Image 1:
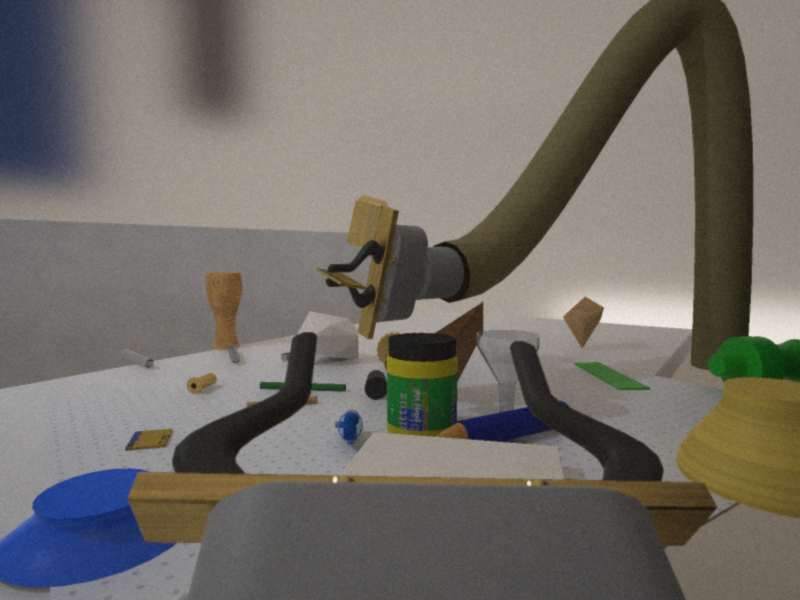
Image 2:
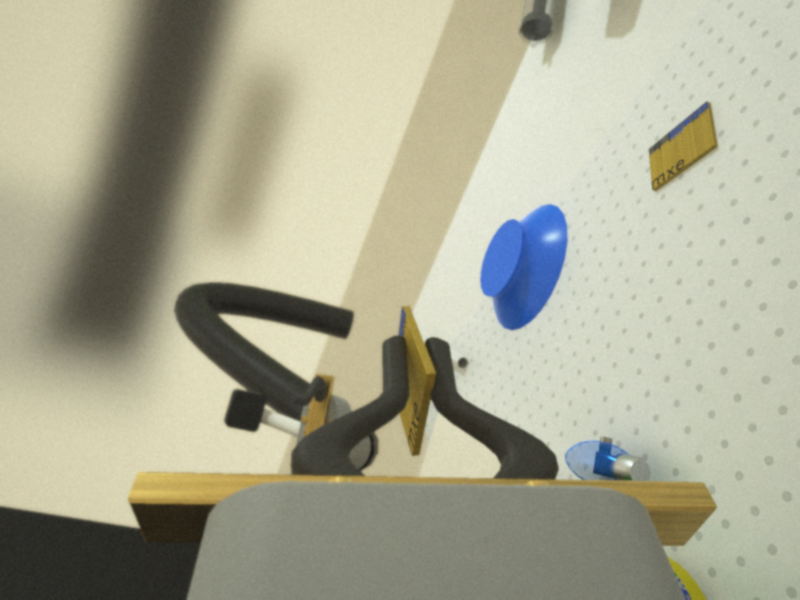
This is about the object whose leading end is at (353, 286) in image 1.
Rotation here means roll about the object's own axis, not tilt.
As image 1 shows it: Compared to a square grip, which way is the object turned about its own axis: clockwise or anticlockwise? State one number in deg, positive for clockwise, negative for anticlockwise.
11.5
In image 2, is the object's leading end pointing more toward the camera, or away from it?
away
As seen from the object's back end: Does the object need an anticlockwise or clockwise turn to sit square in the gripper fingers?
clockwise
